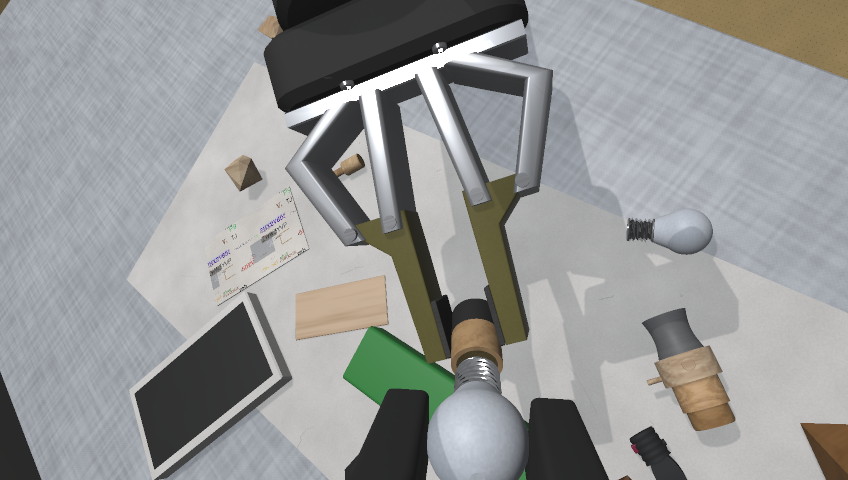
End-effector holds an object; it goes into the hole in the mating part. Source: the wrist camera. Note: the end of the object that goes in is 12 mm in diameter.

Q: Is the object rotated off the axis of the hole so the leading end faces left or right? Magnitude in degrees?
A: Right, 1 degree

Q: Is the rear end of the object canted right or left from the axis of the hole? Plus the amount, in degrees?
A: Left, 1 degree

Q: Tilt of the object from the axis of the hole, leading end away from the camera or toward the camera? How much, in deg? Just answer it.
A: Away, 16 degrees

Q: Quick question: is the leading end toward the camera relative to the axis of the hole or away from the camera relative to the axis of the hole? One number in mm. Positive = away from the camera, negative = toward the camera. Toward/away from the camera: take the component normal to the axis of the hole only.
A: -20

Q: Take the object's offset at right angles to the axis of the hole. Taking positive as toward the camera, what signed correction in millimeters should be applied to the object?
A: -20 mm
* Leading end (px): (477,375)
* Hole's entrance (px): (476,365)
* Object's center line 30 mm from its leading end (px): (477,456)
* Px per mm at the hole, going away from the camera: 2.2
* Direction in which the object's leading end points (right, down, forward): [0.09, -0.30, 0.95]
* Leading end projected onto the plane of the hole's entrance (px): (475,318)
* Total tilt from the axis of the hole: 16 degrees
